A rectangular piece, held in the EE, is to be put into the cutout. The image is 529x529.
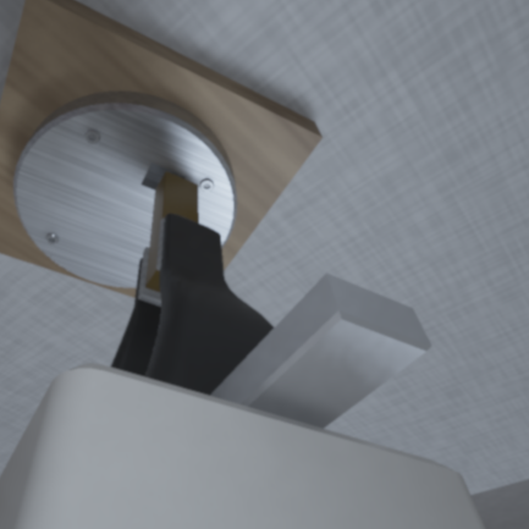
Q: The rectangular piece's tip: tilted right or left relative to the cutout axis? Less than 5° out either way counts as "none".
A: none
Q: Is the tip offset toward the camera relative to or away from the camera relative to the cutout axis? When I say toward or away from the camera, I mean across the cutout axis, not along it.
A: away
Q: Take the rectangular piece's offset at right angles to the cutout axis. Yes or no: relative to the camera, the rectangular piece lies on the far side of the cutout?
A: Yes
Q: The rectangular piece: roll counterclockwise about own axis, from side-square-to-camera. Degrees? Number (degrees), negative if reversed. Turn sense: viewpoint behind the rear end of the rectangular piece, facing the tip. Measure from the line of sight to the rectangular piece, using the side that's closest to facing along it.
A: -23.9
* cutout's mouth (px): [163, 180]
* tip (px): [176, 188]
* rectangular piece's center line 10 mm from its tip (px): [175, 208]
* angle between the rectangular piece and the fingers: 2.2°
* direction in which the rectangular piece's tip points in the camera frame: [0.01, -0.66, 0.75]
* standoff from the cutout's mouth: 1 mm
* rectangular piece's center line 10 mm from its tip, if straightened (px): [175, 207]
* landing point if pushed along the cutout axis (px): [176, 186]
